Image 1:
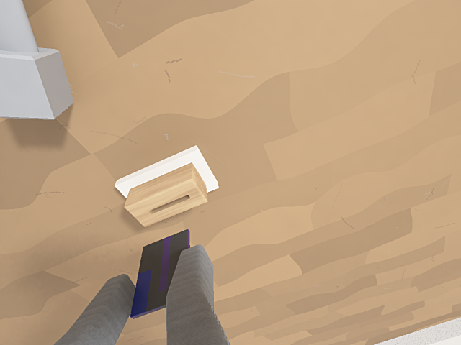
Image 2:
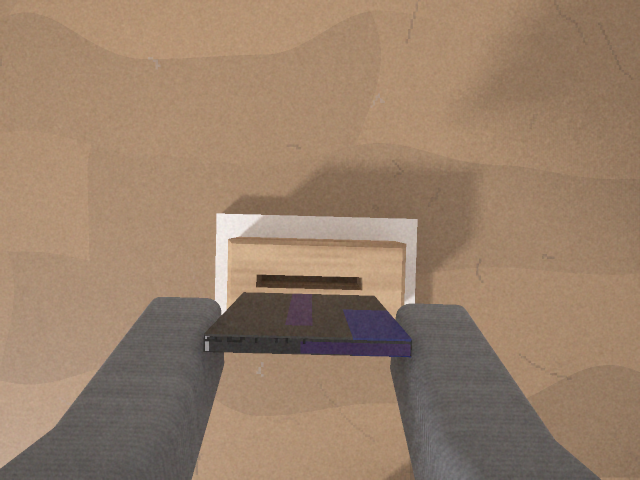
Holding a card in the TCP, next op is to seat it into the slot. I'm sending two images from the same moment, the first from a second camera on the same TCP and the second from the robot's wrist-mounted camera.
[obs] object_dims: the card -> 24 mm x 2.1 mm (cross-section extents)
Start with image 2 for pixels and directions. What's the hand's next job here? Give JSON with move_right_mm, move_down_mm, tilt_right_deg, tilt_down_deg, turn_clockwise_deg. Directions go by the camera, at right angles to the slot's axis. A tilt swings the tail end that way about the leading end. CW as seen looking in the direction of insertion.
{"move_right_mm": 0.0, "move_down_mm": 0.0, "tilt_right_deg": 0, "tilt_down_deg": 0, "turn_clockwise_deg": 0}
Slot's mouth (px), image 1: [169, 204]
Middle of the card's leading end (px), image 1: [166, 238]
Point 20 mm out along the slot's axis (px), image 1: [167, 232]
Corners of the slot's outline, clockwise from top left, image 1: [148, 211], [188, 194], [190, 198], [151, 214]
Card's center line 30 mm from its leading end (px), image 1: [160, 302]
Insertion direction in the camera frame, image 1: [-0.15, -0.58, 0.80]
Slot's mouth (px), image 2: [309, 282]
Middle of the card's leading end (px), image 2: [308, 299]
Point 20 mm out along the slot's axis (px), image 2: [309, 296]
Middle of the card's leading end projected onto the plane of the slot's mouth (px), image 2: [309, 282]
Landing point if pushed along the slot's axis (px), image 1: [169, 204]
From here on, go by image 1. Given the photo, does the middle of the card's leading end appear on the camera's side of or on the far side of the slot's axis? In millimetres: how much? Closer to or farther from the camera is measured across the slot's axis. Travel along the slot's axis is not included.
0 mm
